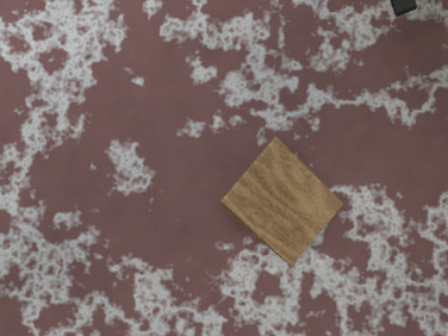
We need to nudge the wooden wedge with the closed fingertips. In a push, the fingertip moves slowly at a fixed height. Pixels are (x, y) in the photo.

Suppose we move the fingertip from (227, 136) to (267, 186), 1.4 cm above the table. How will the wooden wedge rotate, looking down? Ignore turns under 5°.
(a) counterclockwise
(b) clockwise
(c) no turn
c
